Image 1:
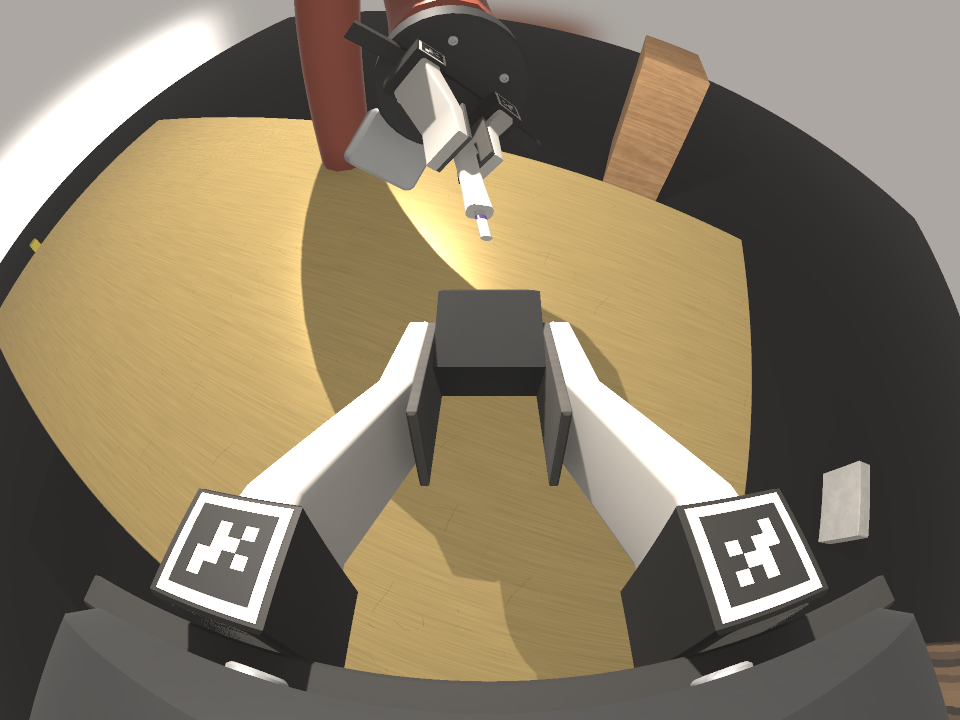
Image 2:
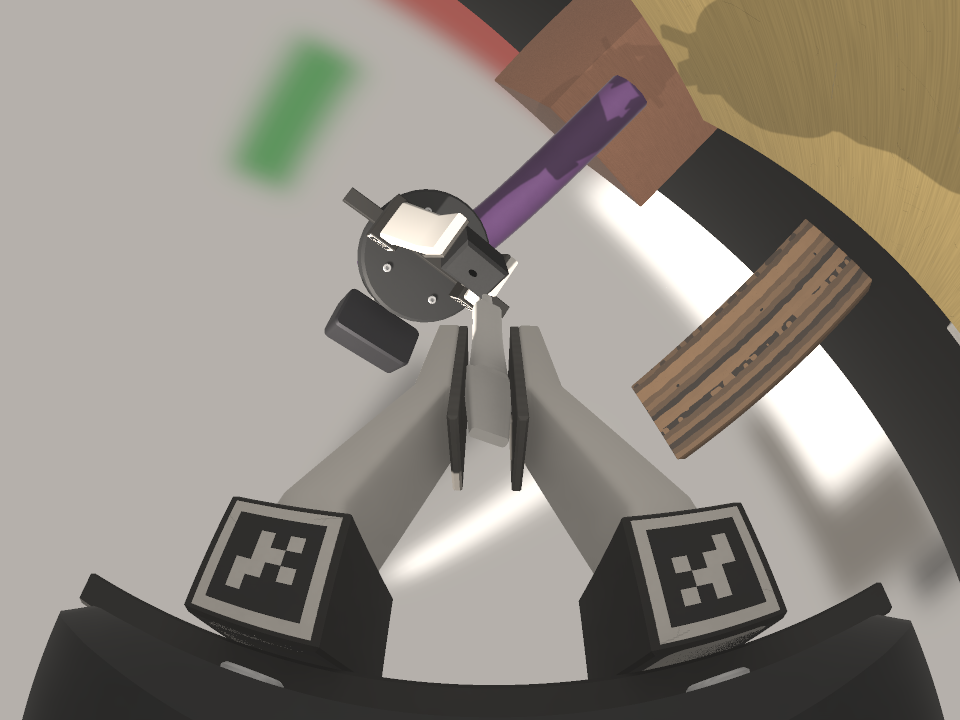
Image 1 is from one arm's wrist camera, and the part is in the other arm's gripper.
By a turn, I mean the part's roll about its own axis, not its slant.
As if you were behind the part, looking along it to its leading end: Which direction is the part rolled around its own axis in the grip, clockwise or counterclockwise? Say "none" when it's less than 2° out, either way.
clockwise
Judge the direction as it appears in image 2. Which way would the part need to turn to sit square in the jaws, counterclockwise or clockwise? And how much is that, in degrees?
24.4° counterclockwise
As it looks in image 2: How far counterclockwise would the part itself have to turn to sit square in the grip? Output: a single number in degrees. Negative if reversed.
24.4
